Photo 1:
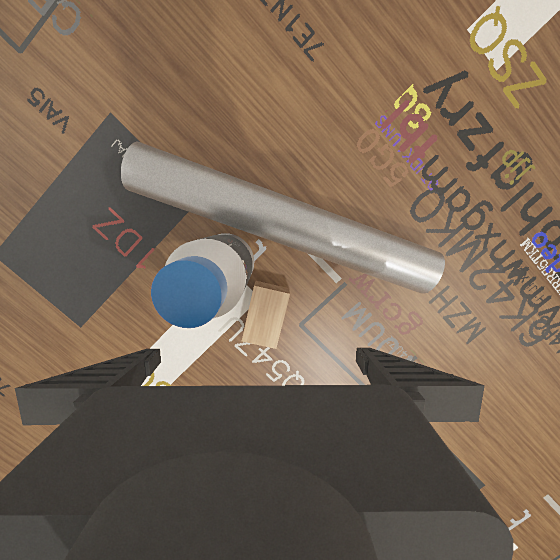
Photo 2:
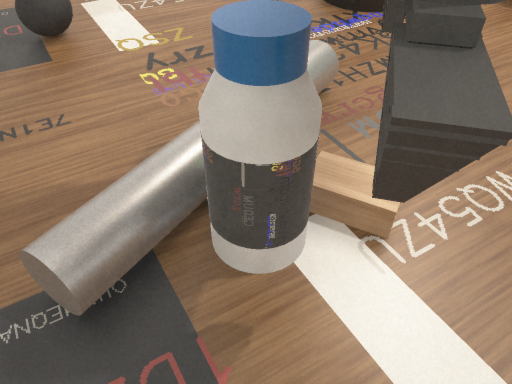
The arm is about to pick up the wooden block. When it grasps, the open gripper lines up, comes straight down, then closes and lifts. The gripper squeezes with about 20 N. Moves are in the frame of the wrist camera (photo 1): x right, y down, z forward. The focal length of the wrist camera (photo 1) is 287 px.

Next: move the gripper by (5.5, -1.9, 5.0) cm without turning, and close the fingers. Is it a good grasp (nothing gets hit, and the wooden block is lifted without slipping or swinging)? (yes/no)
no

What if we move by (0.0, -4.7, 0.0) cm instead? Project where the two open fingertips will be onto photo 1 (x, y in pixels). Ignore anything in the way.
(161, 267) and (355, 267)

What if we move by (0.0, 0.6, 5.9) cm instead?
(194, 342) and (334, 341)

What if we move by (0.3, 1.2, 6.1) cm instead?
(199, 349) and (338, 349)
